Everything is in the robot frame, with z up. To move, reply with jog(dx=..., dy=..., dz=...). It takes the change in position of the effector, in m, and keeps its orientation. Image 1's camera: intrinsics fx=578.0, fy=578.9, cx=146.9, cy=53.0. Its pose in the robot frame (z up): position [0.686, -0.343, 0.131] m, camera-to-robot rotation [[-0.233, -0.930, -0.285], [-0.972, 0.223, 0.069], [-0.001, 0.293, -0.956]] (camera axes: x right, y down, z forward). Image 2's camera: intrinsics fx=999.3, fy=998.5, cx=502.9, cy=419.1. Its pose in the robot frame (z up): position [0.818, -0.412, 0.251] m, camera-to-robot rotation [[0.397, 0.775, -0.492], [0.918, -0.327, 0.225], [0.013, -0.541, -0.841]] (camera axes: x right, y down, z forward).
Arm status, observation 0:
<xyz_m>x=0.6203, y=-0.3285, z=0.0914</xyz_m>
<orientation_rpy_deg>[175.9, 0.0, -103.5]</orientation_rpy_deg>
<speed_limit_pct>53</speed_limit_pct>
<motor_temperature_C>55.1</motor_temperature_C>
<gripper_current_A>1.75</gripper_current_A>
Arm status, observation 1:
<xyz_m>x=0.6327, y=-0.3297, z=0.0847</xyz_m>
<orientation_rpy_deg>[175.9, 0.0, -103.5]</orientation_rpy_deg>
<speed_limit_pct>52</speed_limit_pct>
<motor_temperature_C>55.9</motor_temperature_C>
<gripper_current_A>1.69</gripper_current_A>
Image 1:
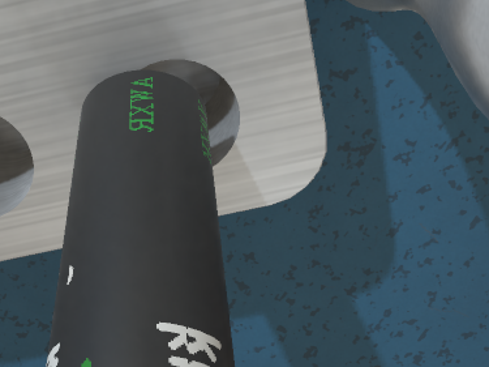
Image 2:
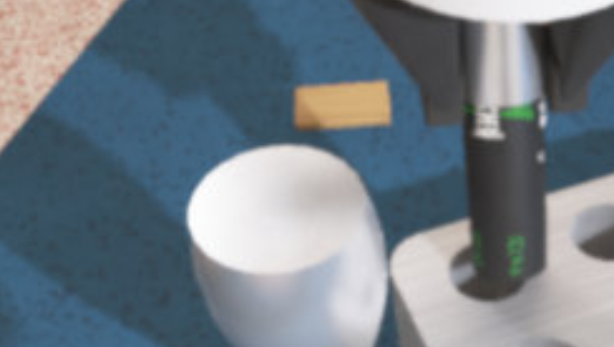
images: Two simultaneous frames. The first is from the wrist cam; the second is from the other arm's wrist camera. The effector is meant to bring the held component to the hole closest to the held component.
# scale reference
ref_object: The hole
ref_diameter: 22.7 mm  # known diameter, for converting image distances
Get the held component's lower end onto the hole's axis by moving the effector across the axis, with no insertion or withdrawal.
jog(dx=-0.0038, dy=-0.0048, dz=0.0000)

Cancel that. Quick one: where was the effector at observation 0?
x=0.6203, y=-0.3285, z=0.0914

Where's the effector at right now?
x=0.6327, y=-0.3297, z=0.0847

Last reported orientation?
[175.9, 0.0, -103.5]

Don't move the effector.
jog(dx=0.0000, dy=0.0000, dz=0.0000)
